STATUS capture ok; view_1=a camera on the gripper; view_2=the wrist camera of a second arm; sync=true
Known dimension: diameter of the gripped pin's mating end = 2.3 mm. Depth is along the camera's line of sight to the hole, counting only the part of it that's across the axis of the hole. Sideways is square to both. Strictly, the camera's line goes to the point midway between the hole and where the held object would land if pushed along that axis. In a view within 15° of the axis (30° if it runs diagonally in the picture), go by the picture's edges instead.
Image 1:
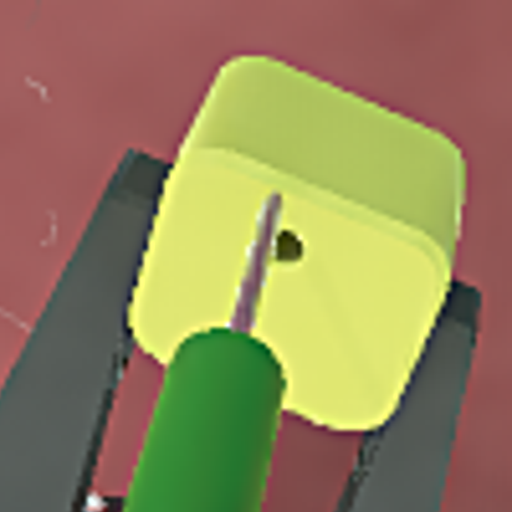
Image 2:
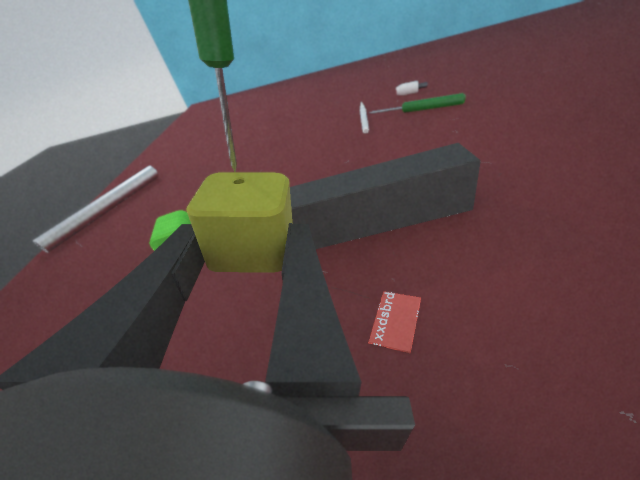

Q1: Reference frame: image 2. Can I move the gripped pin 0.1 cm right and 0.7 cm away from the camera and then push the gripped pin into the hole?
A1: Not yet. That move goes the wrong way. Tilt the gripped pin's tail end 3 degrees left, pivoting on its tip. Move the gripped pin 0.1 cm right and 0.7 cm towards the camera. Then slide it straight in.
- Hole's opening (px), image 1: (284, 249)
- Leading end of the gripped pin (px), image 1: (277, 190)
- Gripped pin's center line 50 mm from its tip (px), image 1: (202, 474)
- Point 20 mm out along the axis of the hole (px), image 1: (251, 348)
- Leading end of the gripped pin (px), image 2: (235, 172)
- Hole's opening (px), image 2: (238, 180)
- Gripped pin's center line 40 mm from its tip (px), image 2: (214, 41)
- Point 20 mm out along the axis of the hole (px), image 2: (226, 122)
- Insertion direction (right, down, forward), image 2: [0.00, 0.75, 0.66]
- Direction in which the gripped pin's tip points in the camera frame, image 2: [-0.04, 0.77, 0.64]
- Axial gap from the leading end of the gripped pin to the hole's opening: 0.0 cm
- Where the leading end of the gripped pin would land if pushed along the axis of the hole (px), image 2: (235, 172)
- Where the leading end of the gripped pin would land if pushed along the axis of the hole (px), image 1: (277, 189)
